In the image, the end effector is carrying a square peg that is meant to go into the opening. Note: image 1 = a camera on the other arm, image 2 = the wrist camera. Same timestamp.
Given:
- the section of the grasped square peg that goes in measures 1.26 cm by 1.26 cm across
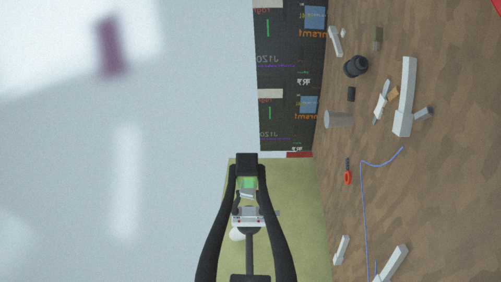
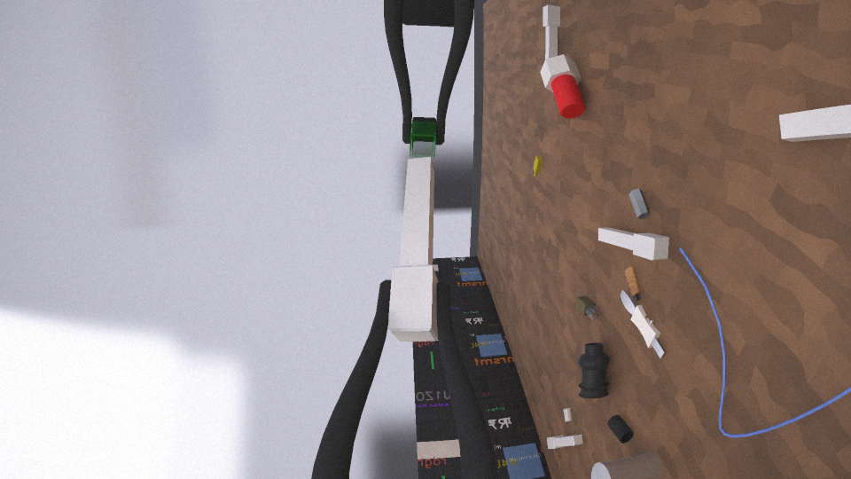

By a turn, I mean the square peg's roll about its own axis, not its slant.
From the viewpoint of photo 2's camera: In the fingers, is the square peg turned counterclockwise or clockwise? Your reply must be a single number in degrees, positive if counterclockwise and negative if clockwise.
12
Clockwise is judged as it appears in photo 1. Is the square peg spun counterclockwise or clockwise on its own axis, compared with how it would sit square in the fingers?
clockwise
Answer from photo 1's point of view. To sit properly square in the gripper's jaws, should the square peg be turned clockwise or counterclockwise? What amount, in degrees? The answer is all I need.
12 degrees counterclockwise
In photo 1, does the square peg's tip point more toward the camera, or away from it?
toward
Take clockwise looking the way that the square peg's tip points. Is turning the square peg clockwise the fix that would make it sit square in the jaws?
yes
